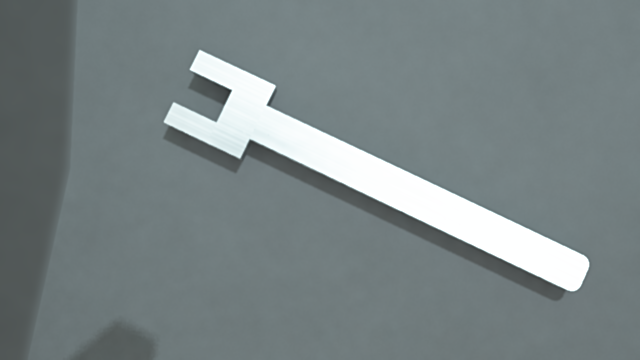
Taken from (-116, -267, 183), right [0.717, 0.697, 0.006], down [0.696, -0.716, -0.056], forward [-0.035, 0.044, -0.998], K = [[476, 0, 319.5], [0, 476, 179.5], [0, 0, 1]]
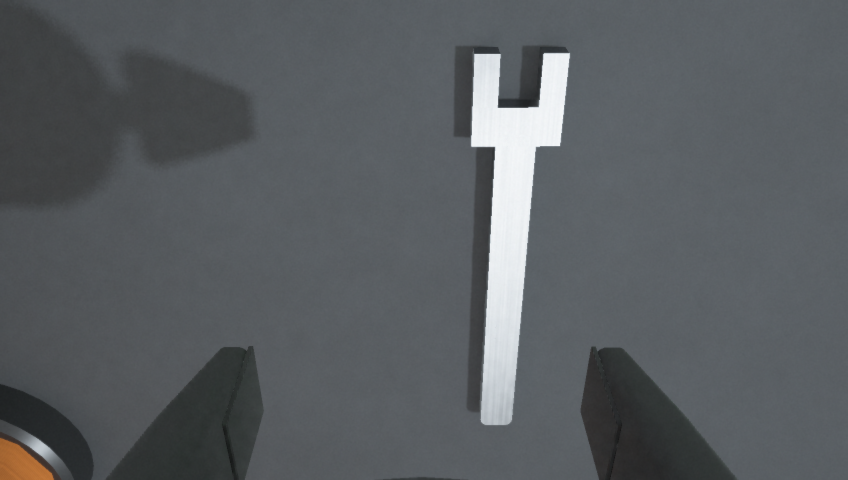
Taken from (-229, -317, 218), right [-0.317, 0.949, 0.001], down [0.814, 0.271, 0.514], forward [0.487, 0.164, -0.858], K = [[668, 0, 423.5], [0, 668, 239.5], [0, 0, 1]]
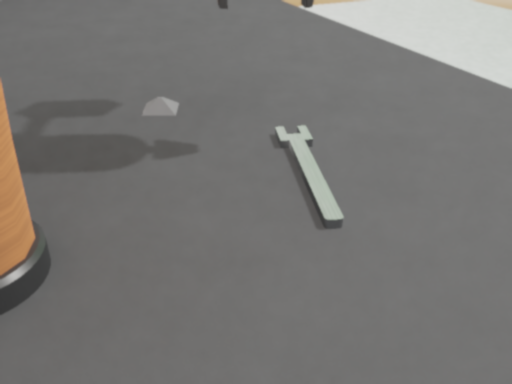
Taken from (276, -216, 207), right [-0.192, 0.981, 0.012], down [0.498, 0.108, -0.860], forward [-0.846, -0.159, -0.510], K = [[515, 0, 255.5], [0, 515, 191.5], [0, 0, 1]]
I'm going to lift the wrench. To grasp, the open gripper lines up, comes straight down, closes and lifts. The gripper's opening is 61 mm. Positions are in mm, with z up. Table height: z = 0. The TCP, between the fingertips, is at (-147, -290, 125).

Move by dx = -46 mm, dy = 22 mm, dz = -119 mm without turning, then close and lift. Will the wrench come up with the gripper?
No.

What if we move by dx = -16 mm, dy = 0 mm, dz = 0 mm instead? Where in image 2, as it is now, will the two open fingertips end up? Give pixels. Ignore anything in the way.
(277, 312) and (625, 312)

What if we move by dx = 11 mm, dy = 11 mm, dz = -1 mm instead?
(302, 426) and (607, 426)

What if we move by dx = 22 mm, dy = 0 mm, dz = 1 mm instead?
(236, 460) and (540, 460)

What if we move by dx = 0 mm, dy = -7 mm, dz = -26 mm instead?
(252, 289) and (531, 289)

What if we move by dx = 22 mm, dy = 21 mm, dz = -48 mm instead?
(358, 332) and (584, 332)

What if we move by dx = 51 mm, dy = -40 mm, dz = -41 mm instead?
(104, 372) and (332, 372)
